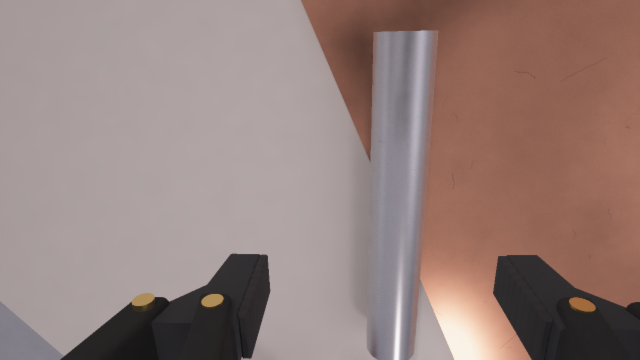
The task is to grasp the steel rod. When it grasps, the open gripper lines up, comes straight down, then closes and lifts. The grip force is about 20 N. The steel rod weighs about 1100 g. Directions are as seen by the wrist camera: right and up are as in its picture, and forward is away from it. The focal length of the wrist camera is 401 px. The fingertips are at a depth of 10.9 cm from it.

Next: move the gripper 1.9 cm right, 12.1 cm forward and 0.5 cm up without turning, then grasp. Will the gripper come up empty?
No

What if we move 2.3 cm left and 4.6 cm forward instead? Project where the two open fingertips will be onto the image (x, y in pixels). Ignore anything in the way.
[224, 245] and [381, 246]

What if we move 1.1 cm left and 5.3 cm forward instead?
[257, 242] and [408, 243]
